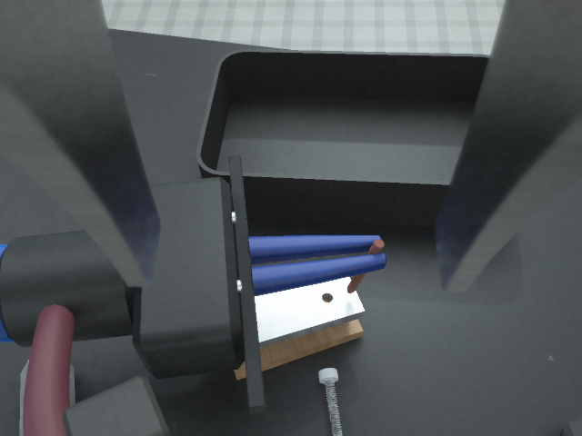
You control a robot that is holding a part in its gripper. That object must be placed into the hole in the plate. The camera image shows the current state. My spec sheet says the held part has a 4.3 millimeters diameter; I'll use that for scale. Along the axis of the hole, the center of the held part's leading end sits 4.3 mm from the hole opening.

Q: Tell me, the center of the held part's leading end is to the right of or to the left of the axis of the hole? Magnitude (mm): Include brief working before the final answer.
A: Tip at (349, 291), hole at (327, 297)
Gap along the axis ≈ 4.3 mm
Pushed straight in, it lands at (348, 295)
Its miss has a component of 20.0 px to the right
Scale that way ≈ 2.03 px/mm
Offset = 20.0 / 2.03 = 9.9 mm
Answer: right, 9.9 mm
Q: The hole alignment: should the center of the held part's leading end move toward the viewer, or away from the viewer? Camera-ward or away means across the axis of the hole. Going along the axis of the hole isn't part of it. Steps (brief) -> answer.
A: Tip at (349, 291), hole at (327, 297)
Gap along the axis ≈ 4.3 mm
Pushed straight in, it lands at (348, 295)
Its miss has a component of 7.4 px away from the viewer
Scale that way ≈ 1.78 px/mm
Offset = 7.4 / 1.78 = 4.2 mm
Answer: toward
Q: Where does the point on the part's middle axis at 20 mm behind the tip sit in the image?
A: (361, 271)
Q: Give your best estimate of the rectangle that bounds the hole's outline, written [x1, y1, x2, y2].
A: [322, 293, 332, 302]
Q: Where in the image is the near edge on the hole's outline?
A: (326, 302)
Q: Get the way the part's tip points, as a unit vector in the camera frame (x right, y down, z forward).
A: [-0.20, 0.56, 0.80]
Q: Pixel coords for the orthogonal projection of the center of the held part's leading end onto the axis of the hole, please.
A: (328, 293)
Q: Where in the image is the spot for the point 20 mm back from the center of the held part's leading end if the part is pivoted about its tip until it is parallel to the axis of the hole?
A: (355, 270)
